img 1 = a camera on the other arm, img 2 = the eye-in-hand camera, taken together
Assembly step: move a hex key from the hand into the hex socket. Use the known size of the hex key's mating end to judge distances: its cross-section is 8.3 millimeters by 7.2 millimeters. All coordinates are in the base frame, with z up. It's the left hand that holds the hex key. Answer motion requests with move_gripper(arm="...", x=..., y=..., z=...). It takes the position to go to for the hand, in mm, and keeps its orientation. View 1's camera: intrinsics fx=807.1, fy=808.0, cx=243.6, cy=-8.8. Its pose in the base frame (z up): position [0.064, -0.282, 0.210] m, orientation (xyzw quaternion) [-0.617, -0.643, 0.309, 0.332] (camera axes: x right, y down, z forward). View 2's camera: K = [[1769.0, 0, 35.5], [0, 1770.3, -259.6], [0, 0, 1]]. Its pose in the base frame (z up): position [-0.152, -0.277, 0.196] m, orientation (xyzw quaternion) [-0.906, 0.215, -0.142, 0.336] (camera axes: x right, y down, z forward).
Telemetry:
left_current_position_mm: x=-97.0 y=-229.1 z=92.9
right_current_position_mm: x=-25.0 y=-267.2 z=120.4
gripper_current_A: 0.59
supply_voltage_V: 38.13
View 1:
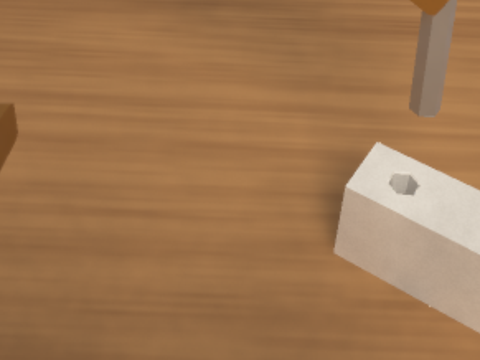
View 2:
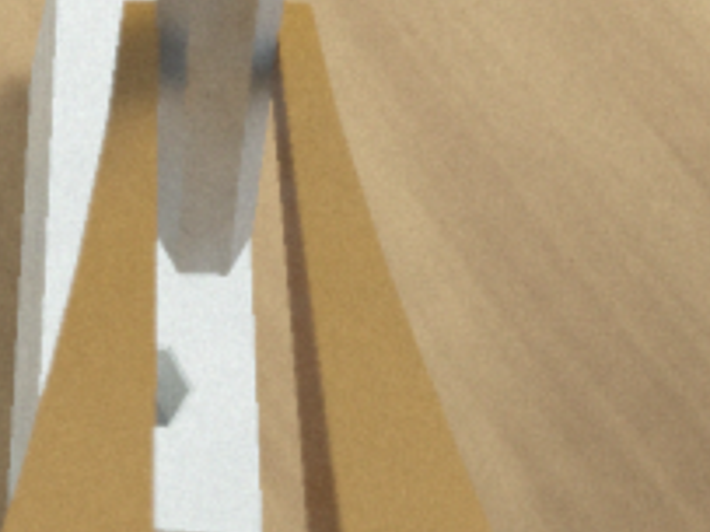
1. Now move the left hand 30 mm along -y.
move_gripper(arm="left", x=-97.0, y=-259.1, z=92.9)
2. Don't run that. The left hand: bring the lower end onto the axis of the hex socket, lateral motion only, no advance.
move_gripper(arm="left", x=-97.5, y=-229.7, z=92.9)
